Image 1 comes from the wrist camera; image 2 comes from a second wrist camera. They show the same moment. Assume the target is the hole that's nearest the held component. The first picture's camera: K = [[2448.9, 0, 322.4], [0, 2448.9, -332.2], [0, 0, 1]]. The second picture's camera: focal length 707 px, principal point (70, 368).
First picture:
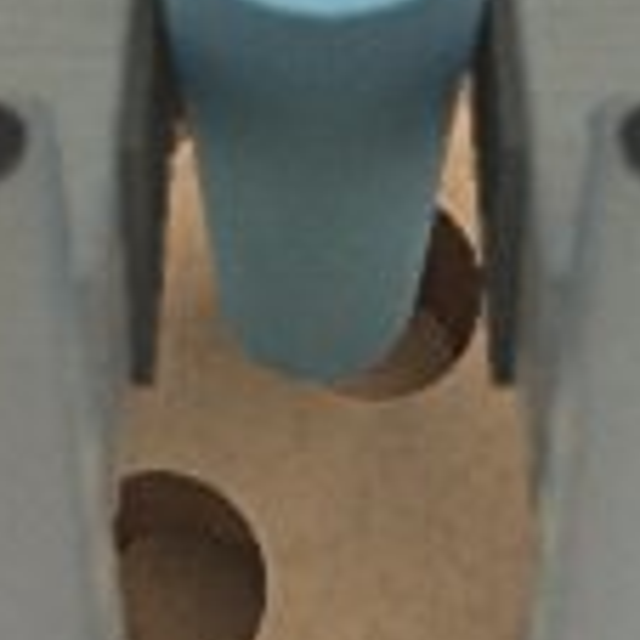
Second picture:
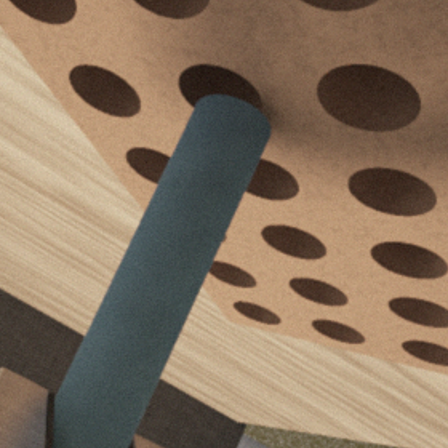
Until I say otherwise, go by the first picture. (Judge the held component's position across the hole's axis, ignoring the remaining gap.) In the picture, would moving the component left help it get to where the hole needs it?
No
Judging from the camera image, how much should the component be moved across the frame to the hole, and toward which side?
4.1 mm toward the right
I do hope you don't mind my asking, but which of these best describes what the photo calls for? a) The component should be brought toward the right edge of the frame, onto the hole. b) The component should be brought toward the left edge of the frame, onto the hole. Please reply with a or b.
a
